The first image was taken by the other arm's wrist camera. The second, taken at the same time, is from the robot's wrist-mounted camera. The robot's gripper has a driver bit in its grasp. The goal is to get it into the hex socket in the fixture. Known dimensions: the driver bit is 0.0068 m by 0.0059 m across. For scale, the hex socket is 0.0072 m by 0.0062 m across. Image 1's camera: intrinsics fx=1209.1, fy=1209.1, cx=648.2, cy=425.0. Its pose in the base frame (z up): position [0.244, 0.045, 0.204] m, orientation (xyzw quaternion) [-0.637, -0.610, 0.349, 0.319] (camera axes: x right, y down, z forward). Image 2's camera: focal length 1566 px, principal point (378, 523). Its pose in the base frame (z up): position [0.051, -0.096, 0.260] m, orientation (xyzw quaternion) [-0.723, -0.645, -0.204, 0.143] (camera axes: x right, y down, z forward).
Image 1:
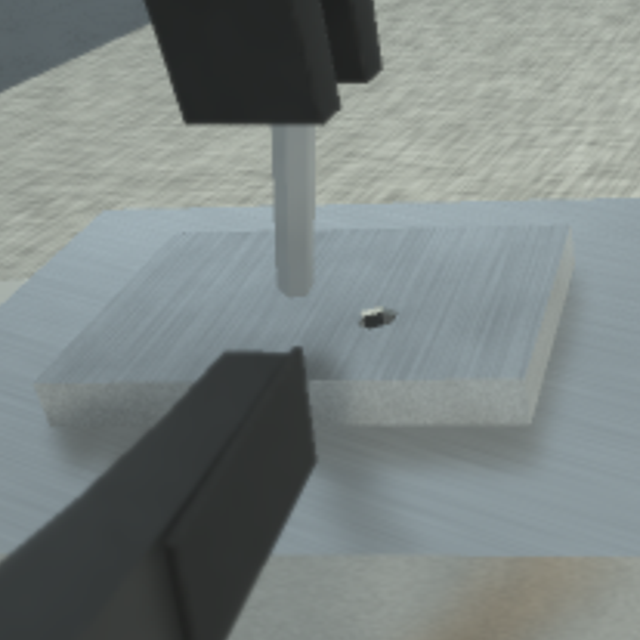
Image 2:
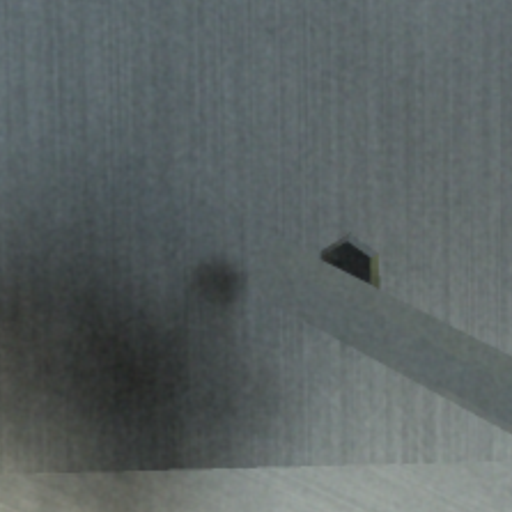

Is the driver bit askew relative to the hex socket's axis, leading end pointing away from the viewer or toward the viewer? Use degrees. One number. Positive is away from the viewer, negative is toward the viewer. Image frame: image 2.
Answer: -15
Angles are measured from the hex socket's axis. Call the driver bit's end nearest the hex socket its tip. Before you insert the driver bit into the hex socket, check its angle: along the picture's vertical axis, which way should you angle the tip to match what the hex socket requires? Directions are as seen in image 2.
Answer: Down
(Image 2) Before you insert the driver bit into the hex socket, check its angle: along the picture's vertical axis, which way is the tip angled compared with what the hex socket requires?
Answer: Up
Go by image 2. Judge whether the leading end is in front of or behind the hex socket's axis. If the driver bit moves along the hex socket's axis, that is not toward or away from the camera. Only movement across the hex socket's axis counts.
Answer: In front
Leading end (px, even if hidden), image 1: (295, 285)
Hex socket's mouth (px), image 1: (375, 317)
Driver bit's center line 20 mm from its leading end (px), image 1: (294, 217)
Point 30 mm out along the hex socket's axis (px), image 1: (344, 166)
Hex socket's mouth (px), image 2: (350, 271)
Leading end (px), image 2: (268, 267)
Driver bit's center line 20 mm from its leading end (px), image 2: (398, 335)
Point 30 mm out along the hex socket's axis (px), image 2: (489, 246)
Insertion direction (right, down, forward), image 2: [-0.48, -0.06, 0.88]
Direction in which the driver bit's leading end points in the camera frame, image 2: [-0.69, -0.44, 0.57]
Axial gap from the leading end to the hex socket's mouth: 7 mm
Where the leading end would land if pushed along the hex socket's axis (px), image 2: (241, 273)
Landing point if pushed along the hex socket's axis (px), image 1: (303, 320)
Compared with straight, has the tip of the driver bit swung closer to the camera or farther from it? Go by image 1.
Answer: farther
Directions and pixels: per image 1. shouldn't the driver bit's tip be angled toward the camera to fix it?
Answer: yes
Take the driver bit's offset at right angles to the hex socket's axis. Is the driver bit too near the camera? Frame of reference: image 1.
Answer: No
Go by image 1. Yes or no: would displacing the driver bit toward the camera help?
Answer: Yes
